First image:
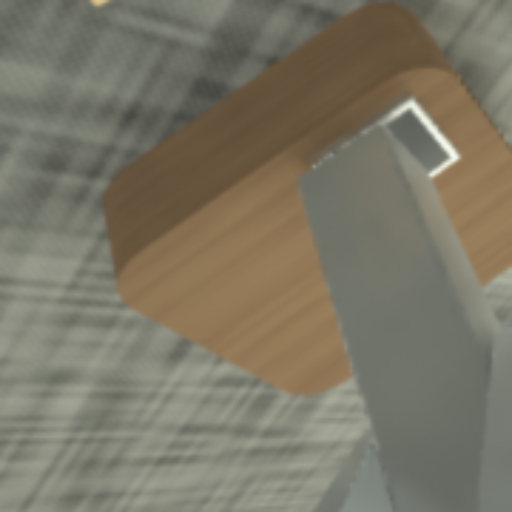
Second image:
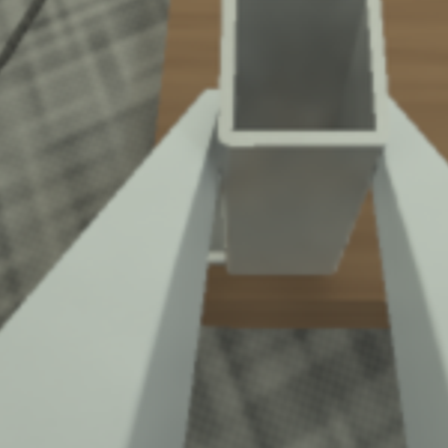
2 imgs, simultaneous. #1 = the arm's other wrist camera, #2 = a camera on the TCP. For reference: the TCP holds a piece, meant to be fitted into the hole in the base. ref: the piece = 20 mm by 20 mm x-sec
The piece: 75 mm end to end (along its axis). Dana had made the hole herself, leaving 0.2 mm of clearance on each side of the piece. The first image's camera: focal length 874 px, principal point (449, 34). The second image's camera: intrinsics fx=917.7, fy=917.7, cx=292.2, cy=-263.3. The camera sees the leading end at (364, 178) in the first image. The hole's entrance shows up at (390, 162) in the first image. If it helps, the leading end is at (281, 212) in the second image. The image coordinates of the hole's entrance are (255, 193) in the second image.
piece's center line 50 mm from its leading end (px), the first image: (453, 410)
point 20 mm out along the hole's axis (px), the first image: (429, 237)
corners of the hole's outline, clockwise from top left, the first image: (322, 167), (410, 106), (453, 158), (372, 214)
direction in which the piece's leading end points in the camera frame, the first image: [-0.34, -0.57, 0.75]
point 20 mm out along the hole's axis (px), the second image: (252, 155)
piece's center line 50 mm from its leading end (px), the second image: (293, 125)
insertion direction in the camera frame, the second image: [0.00, 0.69, 0.72]
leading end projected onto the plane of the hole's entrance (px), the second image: (281, 218)
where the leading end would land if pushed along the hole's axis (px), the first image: (358, 166)
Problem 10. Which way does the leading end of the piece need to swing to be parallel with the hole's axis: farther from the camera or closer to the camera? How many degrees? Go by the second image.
closer, 4°
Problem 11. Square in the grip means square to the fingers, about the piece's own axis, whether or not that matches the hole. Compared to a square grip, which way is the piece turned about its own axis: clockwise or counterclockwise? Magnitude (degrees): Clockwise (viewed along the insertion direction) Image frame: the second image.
counterclockwise, 1°
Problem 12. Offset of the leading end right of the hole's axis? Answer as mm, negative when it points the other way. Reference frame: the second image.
4.6
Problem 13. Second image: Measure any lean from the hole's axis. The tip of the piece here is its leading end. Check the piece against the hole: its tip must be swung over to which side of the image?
Right
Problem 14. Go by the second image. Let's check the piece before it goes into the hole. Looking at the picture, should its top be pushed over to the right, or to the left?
Left
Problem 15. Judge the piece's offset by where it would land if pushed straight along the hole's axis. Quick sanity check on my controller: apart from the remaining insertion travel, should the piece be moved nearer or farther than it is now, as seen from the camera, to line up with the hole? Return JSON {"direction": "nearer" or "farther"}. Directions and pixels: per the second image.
{"direction": "farther"}
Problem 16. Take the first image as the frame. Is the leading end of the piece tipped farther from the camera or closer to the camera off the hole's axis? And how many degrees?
farther, 3°
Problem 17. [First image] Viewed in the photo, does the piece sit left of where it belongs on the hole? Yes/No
Yes
